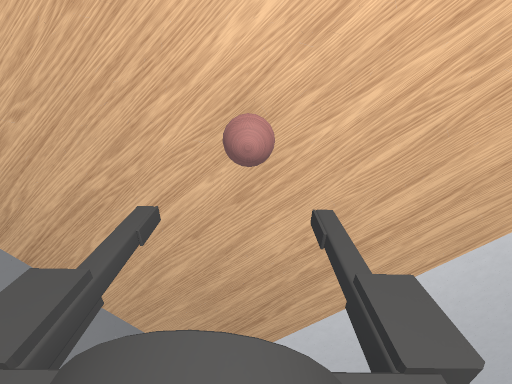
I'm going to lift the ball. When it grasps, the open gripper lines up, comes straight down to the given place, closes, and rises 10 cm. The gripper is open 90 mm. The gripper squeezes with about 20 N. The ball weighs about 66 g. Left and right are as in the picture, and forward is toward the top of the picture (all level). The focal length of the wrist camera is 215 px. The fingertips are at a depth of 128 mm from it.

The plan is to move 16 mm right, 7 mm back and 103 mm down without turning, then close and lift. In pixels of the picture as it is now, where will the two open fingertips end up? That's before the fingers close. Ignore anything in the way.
[216, 165] and [302, 167]

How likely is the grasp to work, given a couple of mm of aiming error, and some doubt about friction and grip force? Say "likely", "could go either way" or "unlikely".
unlikely
